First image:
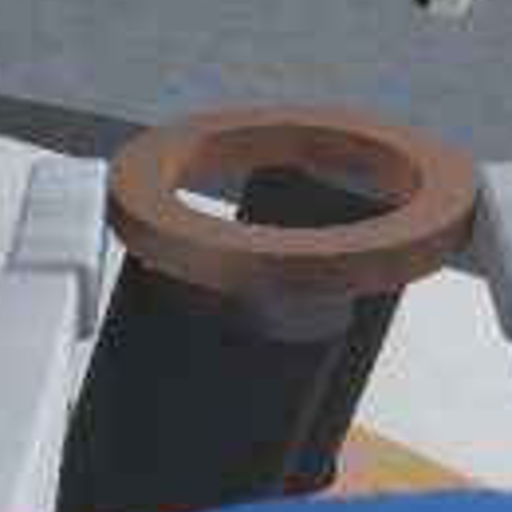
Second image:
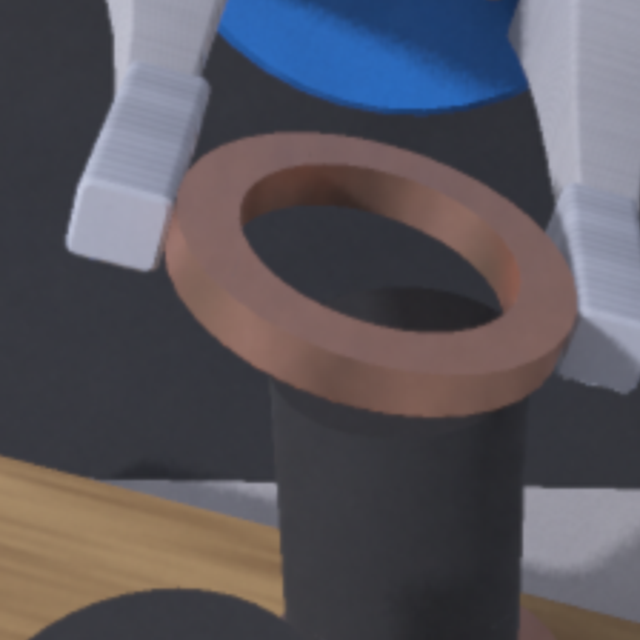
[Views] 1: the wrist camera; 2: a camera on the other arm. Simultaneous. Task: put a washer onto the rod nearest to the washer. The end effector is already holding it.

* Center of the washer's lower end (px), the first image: (291, 216)
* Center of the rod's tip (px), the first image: (241, 276)
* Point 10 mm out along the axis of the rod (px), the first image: (270, 194)
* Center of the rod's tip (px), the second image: (400, 357)
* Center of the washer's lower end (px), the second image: (368, 285)
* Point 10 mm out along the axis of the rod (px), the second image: (399, 271)
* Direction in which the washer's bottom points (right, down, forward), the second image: [-0.32, 0.81, 0.48]
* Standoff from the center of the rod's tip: 8 mm
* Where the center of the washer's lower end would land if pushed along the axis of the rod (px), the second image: (370, 357)
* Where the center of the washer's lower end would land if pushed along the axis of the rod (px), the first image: (267, 283)
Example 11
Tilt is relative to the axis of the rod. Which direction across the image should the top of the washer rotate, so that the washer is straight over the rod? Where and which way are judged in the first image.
Right
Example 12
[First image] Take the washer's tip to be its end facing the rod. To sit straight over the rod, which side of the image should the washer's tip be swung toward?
Left
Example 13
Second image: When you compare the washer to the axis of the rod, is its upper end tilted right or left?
Right
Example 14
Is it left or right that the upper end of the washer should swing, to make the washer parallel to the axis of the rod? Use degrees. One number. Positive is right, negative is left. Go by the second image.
-17
